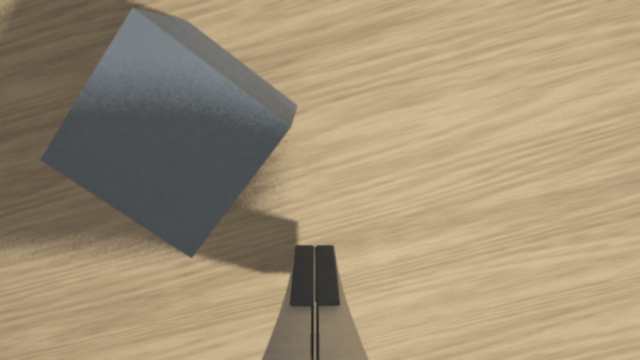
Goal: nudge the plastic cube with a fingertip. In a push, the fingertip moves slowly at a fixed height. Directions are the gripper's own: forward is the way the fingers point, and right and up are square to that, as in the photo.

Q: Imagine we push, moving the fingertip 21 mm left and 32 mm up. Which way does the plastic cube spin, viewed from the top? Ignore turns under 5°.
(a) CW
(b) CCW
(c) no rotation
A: c

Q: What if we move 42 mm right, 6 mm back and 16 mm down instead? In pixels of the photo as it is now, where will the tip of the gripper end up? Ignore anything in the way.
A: (465, 331)
